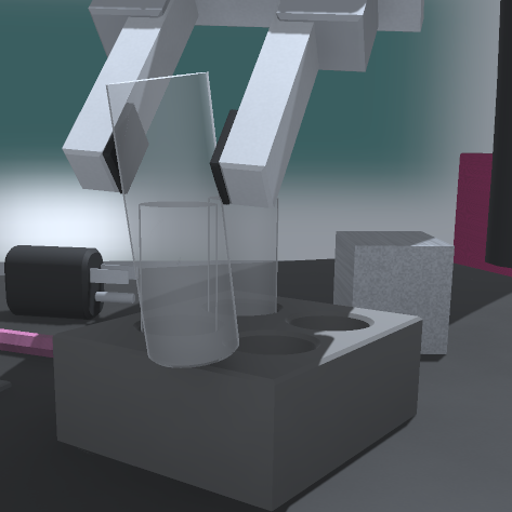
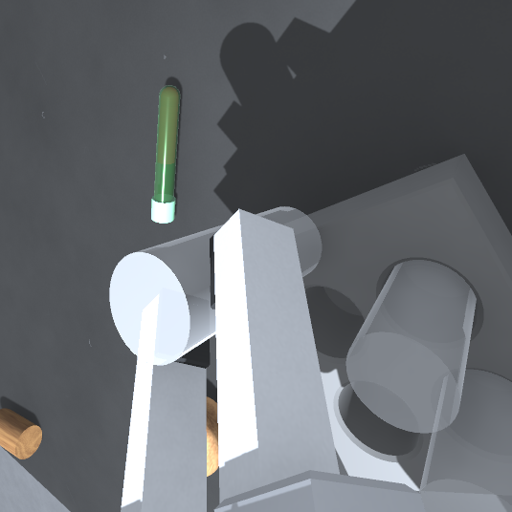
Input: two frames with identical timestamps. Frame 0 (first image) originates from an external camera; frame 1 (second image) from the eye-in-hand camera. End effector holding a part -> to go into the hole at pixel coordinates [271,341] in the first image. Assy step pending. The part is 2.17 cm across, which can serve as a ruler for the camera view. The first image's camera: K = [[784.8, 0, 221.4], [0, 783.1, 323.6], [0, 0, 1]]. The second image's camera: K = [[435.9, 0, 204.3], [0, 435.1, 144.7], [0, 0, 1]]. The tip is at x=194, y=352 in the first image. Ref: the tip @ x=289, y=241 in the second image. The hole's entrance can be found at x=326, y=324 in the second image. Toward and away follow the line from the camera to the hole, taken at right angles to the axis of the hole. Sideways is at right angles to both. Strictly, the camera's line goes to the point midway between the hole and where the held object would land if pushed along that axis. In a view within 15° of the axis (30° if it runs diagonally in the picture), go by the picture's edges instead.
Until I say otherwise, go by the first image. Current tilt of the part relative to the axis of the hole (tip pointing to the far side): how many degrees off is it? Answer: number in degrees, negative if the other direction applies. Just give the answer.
6
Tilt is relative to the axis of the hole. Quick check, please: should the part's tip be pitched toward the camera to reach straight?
Yes
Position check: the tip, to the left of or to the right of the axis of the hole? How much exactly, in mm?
19.1 mm left
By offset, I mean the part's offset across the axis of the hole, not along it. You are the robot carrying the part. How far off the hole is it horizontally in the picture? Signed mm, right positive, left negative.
-19.1 mm
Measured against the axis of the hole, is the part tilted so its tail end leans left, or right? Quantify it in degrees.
7 deg left
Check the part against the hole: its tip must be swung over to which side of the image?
Left
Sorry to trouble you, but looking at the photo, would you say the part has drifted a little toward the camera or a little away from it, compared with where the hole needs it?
toward
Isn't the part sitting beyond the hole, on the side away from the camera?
No
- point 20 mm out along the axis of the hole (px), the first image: x=272, y=266
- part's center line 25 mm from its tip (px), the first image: x=180, y=249
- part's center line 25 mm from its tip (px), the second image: x=246, y=261
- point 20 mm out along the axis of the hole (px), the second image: x=301, y=361
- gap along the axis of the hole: 2.8 mm
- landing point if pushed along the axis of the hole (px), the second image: x=293, y=238
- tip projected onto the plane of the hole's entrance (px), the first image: x=194, y=363
